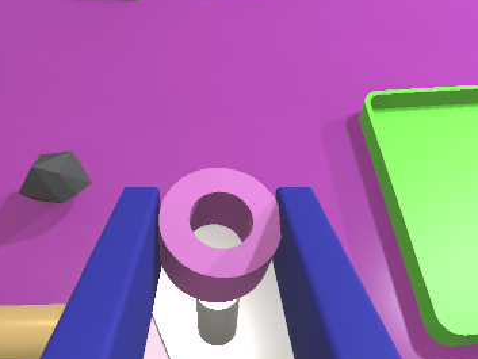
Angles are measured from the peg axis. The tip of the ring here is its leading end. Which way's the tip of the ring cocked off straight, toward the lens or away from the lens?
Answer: Away
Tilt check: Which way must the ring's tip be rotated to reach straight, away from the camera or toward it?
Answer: The tip must be rotated 4° toward the camera.
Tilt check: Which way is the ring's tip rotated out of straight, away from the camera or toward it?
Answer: The tip is rotated 4° away from the camera.
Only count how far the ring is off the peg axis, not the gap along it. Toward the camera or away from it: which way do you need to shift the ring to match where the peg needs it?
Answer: Away
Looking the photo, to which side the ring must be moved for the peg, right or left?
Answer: Right
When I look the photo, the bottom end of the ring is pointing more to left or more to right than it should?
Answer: left
